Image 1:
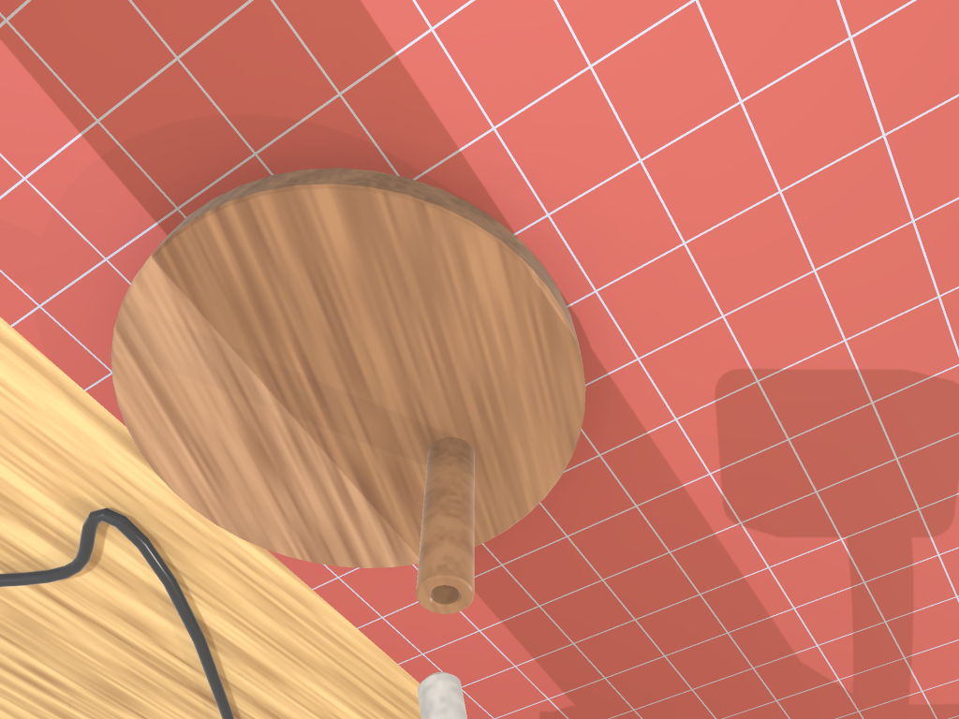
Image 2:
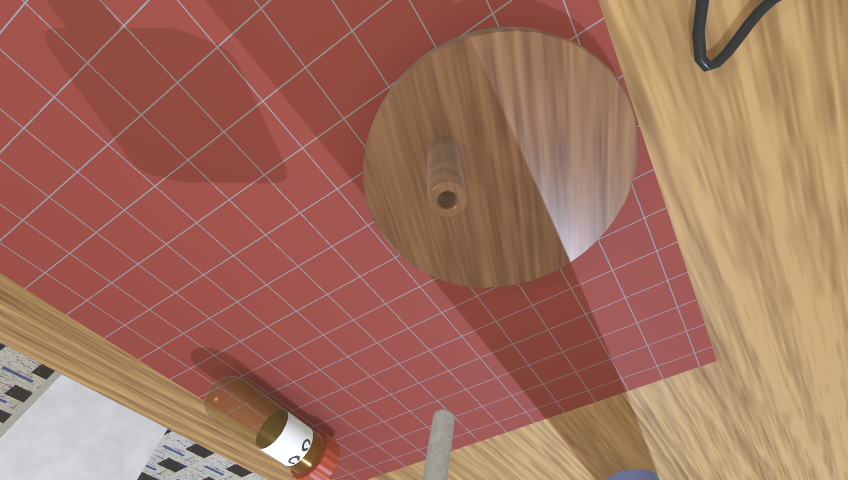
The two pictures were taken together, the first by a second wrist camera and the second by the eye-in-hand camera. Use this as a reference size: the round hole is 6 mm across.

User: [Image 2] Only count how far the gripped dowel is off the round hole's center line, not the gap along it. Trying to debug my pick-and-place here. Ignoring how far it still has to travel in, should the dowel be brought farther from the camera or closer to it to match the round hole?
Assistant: Closer

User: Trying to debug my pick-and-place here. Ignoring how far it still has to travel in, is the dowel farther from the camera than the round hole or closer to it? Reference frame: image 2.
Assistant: Farther

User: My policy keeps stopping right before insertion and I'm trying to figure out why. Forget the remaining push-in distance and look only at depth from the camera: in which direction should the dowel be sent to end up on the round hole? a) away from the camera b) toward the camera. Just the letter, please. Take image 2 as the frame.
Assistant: b

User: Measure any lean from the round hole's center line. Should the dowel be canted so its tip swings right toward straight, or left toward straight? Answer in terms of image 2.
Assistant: Left

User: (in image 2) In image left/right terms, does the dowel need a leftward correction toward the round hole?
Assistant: No

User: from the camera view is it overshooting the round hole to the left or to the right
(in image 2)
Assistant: to the left
